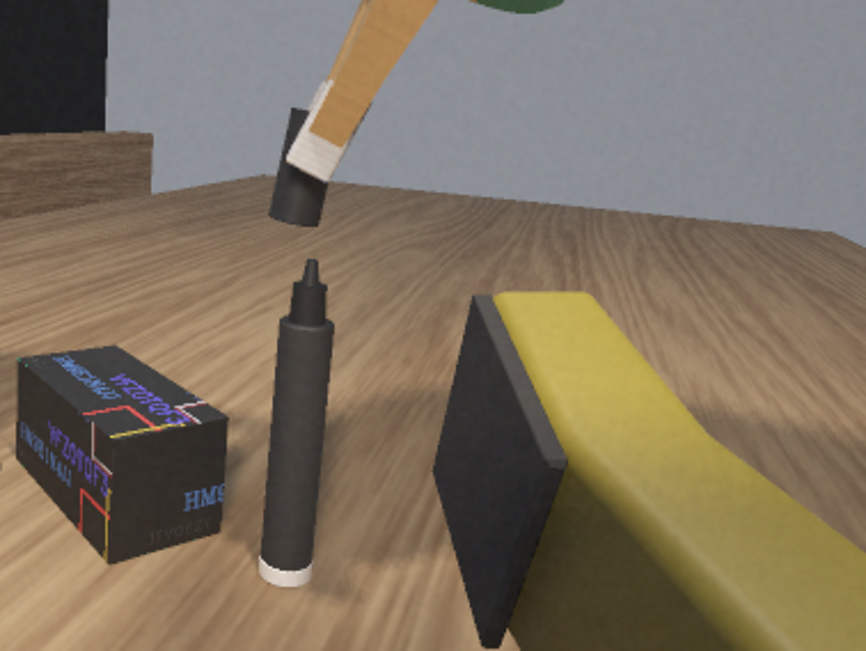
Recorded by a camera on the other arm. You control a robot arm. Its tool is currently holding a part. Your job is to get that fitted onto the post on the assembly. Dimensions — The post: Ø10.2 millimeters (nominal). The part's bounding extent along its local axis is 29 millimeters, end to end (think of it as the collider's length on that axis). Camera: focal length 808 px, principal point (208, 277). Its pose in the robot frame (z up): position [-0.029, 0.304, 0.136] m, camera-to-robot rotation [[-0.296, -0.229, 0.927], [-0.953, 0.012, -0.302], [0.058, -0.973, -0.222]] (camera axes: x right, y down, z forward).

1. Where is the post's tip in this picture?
(312, 260)
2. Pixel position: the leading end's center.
(293, 221)
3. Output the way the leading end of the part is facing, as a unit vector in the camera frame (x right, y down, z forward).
[-0.19, 0.95, 0.22]
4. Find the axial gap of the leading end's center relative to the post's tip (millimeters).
10 mm
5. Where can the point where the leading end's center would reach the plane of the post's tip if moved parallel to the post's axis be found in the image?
(290, 257)
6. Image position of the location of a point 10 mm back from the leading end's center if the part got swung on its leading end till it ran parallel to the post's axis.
(296, 184)
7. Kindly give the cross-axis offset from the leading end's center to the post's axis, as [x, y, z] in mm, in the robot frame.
[-3.8, -4.8, 0.0]
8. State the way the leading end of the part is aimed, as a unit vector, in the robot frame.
[0.05, 0.13, -0.99]
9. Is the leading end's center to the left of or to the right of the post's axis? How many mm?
left, 6 mm
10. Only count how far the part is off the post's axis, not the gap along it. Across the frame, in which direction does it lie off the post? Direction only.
left
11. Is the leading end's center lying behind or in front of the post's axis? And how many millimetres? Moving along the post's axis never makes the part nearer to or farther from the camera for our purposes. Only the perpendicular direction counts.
Hard to tell from this view: somewhere between 1 mm in front and 13 mm behind. I'd look again from closer, or from another side.
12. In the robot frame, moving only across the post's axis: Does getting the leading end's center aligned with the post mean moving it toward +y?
no
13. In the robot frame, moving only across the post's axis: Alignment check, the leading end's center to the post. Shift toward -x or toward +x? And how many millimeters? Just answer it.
-x, 4 mm
